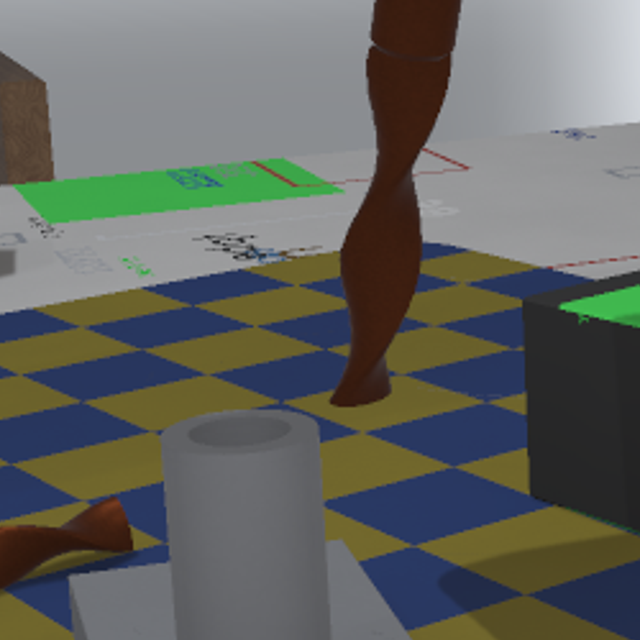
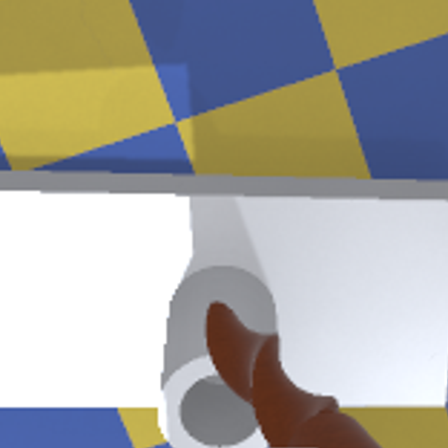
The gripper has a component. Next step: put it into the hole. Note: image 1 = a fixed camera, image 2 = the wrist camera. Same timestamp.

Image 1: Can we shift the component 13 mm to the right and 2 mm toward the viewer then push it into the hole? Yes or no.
No. That move goes the wrong way. Tilt the component's rear end 10° to the left and 13° away from the viewer, pivoting on its leading end. Shift the component 13 mm to the left and 2 mm toward the viewer. Then push it straight in.
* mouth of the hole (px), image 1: (239, 431)
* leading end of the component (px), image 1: (360, 395)
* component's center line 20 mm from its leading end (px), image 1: (385, 228)
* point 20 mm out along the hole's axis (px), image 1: (226, 249)
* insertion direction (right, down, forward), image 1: [0.04, 0.97, 0.24]
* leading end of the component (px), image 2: (227, 328)
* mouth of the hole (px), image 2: (221, 411)
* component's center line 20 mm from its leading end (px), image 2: (270, 381)
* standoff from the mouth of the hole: 3 mm
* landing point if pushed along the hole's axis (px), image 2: (227, 320)
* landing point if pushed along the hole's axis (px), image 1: (362, 418)

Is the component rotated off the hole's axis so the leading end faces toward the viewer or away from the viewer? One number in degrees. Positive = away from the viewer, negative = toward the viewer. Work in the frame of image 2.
7

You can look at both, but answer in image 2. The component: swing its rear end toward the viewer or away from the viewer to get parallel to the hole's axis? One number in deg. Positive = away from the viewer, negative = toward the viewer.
7
